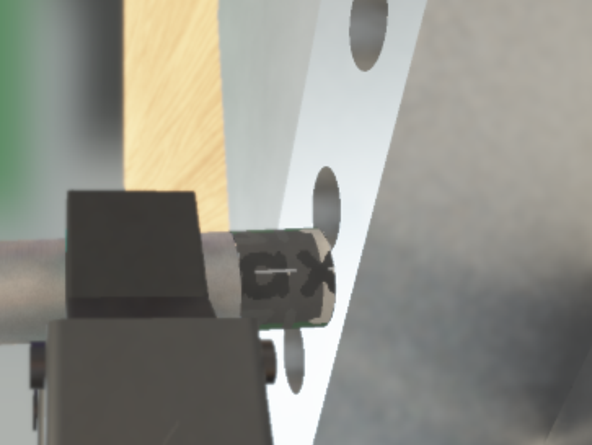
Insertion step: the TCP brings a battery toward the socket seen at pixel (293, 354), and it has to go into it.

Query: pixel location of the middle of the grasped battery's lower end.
(321,276)
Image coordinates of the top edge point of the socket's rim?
(291,315)
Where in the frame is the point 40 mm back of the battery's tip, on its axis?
(41,290)
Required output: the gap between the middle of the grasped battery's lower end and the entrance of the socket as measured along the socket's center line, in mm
7.1 mm
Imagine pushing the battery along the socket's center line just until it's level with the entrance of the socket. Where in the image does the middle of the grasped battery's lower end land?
(369,276)
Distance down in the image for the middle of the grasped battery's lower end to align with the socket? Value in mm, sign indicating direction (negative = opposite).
12.5
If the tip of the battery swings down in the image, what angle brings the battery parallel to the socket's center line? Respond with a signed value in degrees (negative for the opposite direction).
2
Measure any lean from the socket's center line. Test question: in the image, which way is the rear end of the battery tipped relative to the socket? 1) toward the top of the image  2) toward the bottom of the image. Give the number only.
2
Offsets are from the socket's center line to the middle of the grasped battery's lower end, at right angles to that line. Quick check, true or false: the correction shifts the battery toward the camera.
False
